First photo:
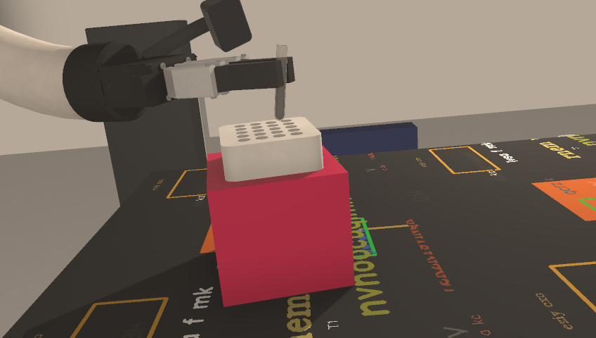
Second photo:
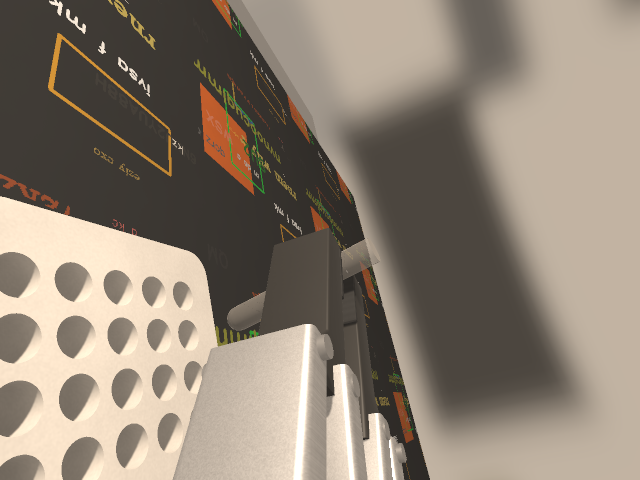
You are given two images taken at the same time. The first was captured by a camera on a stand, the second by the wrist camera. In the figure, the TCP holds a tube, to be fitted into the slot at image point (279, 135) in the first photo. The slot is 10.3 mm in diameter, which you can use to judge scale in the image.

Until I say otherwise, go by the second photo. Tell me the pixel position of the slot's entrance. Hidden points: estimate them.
(188, 335)

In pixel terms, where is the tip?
(230, 323)

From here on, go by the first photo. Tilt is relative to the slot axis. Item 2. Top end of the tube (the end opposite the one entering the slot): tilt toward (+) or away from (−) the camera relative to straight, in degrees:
-4.0°

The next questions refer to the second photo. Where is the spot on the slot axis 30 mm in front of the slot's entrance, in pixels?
(267, 310)

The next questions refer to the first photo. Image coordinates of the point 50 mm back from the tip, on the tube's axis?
(281, 52)

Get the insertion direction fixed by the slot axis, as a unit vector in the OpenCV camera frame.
[0.08, 0.95, 0.29]

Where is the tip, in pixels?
(279, 120)

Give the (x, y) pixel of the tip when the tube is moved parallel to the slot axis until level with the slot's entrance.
(281, 137)

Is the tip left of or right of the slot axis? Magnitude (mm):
Right, 1.4 mm

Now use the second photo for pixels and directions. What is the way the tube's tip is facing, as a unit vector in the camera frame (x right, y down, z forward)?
[-0.85, 0.46, 0.26]

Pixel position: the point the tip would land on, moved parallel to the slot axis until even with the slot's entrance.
(198, 332)

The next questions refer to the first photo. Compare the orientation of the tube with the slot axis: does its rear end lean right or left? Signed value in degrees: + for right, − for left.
+7.5

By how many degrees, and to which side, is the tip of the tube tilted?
7.5° to the left

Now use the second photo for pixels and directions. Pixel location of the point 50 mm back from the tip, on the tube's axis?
(358, 257)

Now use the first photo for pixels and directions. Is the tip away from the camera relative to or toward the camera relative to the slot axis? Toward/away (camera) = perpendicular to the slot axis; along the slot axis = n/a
Toward

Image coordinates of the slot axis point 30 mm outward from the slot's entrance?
(275, 97)
